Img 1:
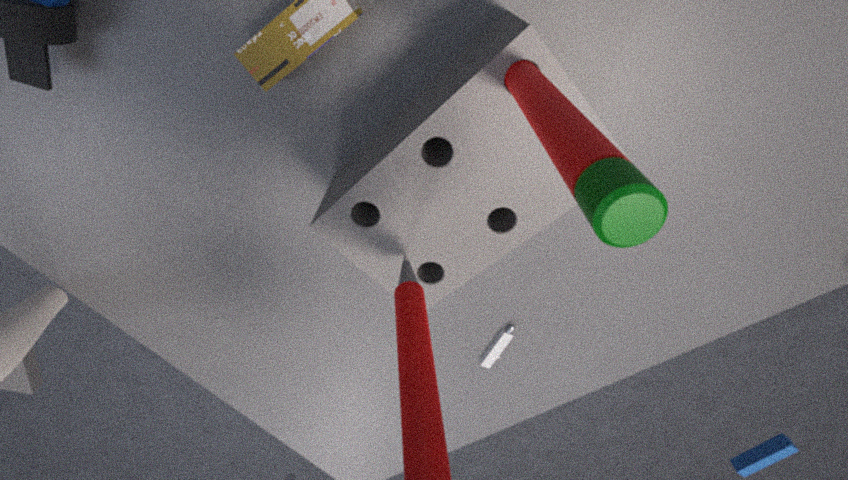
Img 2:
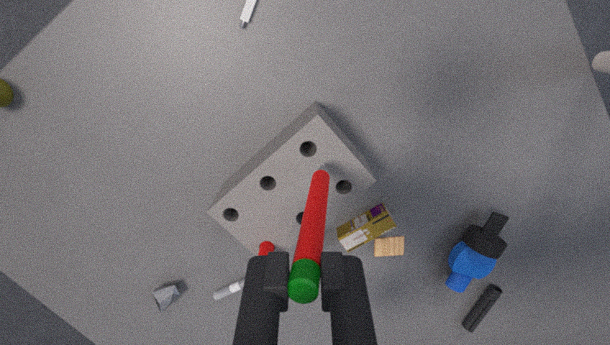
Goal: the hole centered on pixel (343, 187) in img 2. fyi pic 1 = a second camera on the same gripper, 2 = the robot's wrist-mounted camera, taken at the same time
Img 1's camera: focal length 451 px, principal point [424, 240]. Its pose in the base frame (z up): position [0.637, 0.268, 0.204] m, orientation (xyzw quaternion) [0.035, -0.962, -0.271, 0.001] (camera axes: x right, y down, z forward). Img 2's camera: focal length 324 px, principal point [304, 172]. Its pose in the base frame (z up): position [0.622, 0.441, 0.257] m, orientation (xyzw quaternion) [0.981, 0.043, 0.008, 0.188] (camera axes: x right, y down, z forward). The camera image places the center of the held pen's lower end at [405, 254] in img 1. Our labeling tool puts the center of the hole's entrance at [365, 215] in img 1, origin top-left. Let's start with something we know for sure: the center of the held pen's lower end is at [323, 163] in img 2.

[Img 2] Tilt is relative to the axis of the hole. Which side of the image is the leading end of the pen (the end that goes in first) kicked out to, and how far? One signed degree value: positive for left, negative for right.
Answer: -6°
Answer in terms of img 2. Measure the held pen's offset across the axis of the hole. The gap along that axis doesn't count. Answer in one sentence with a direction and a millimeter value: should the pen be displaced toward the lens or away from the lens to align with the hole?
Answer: It should be displaced 20.6 mm away from the lens.
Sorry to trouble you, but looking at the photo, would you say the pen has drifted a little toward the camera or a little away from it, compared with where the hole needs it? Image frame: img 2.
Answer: toward
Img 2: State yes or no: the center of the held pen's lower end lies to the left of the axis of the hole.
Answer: Yes
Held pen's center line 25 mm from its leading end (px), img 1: [409, 293]
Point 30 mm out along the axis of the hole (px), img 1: [353, 259]
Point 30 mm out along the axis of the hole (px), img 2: [349, 208]
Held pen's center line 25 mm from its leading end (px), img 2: [320, 178]
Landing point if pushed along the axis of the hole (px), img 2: [323, 163]
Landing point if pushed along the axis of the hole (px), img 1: [405, 253]
